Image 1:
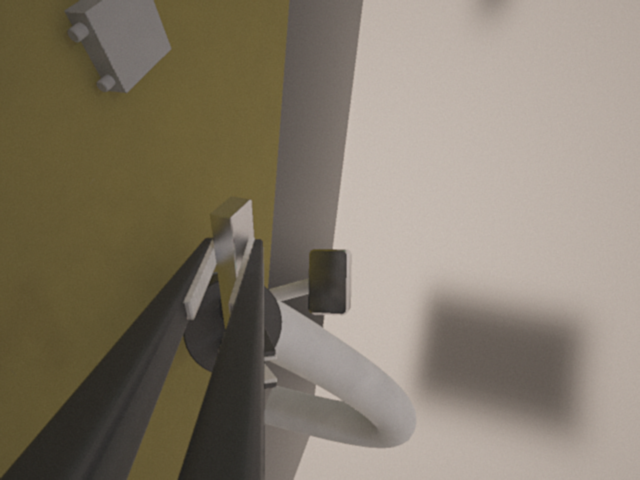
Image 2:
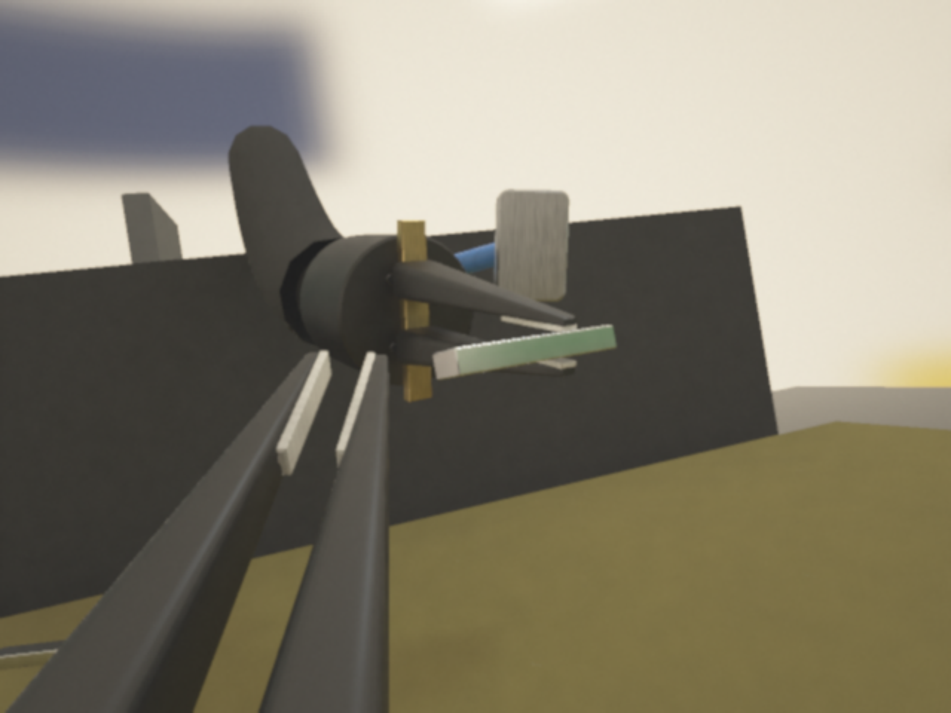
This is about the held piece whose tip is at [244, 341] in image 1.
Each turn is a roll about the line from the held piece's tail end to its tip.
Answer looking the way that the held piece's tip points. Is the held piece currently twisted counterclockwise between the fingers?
no

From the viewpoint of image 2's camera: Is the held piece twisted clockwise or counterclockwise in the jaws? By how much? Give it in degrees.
counterclockwise, 17°
